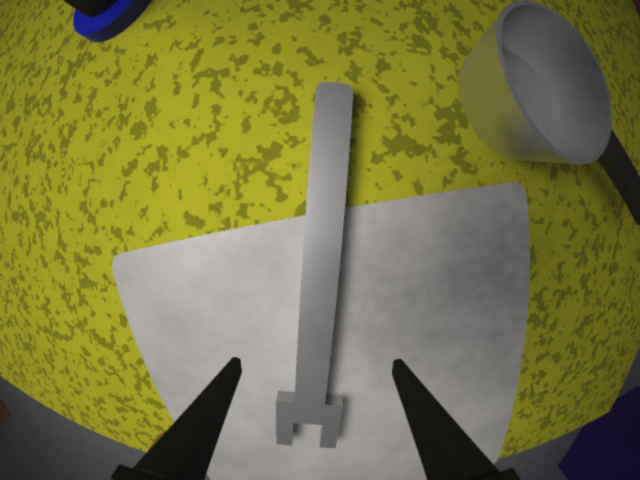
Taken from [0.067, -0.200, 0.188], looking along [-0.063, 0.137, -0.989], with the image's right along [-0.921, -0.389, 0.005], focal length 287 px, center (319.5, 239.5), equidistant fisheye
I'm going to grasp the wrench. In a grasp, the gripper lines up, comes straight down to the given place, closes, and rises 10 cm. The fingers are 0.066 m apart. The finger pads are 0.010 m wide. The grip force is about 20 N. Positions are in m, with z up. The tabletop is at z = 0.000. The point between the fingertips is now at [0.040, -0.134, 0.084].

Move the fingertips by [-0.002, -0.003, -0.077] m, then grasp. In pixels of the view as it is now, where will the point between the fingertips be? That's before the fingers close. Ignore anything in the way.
[322, 302]

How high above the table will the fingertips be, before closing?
0.006 m

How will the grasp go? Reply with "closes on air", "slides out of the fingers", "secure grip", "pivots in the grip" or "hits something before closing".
secure grip

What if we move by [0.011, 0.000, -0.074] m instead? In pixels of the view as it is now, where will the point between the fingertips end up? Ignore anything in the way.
[301, 300]

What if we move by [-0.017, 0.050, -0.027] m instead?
[311, 413]
